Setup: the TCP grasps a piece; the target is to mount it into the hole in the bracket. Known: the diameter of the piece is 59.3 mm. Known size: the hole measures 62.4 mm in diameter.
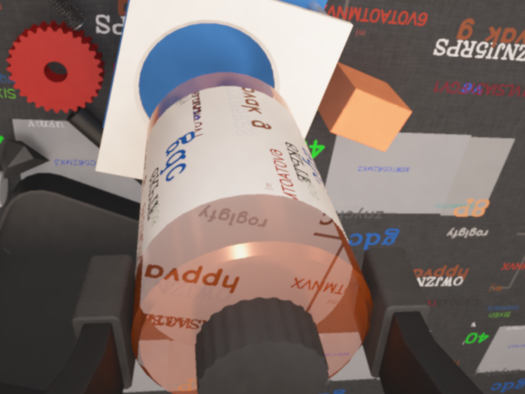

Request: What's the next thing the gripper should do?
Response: Shift the piece 2.5 mm left and 3.9 mm to the near side. Then push it straight in.
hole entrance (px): (208, 91)
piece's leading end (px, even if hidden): (222, 140)
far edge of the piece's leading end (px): (231, 194)
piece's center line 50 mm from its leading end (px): (235, 219)
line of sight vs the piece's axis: 31 degrees
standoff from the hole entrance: 38.0 mm
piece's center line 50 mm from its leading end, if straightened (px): (236, 219)
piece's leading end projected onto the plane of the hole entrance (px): (214, 98)
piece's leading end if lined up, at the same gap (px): (214, 132)
